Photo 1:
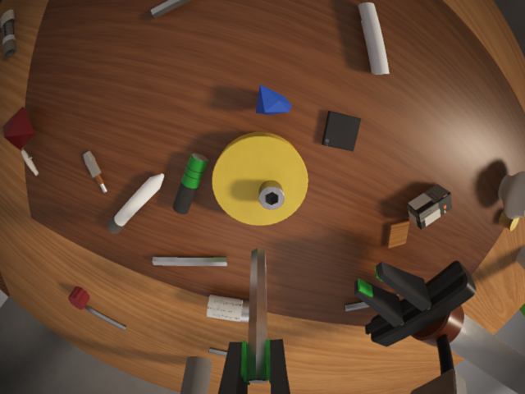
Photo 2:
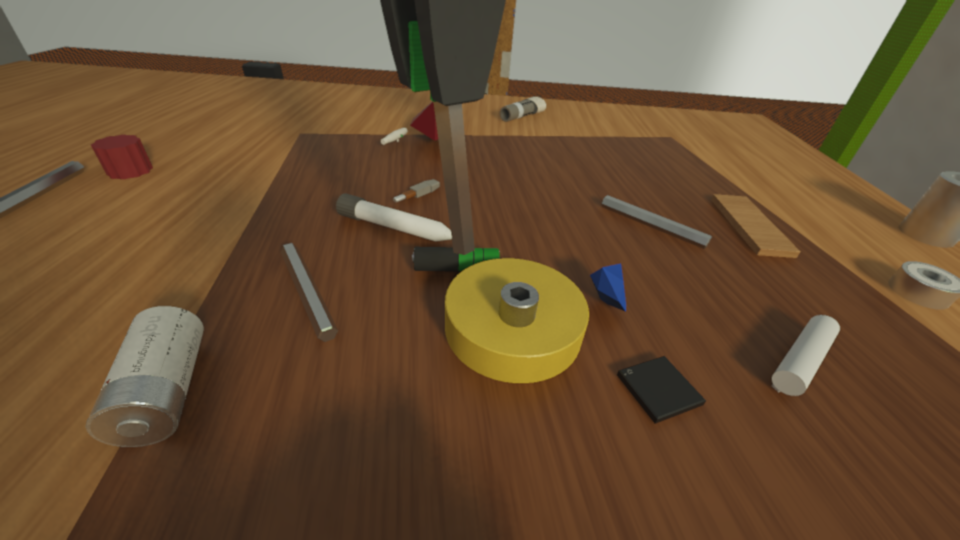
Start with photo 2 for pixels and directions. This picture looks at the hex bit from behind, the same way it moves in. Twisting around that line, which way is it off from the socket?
Counterclockwise.
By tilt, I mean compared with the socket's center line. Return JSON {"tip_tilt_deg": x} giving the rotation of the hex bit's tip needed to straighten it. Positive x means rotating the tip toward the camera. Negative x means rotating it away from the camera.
{"tip_tilt_deg": 4}
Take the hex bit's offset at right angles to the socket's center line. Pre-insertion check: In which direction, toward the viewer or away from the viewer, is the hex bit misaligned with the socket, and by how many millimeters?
Toward the viewer, 7 mm
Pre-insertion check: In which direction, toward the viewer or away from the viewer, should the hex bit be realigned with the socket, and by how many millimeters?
Away from the viewer, 7 mm
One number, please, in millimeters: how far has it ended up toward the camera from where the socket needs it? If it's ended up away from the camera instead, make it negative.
+7 mm
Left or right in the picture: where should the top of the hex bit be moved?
Right
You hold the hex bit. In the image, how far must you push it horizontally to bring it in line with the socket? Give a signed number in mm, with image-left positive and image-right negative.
-26 mm
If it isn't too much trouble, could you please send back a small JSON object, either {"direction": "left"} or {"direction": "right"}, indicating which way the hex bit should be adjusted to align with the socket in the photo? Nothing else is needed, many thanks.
{"direction": "right"}
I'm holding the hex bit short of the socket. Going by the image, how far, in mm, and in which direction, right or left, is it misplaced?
26 mm, left
